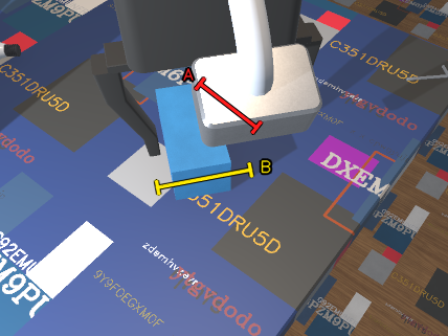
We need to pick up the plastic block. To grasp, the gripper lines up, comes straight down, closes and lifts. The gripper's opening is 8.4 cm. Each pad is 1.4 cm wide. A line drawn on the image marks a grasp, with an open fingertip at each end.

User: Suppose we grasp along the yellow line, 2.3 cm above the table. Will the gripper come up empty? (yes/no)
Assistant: no
